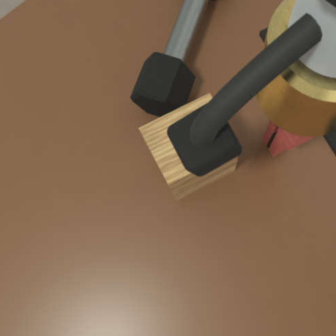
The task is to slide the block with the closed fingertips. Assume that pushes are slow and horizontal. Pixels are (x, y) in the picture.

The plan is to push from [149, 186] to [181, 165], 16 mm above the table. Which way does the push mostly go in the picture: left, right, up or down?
right

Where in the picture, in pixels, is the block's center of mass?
[191, 151]

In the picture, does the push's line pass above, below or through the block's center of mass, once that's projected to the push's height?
Through it

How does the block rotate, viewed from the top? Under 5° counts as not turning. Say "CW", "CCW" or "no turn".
no turn
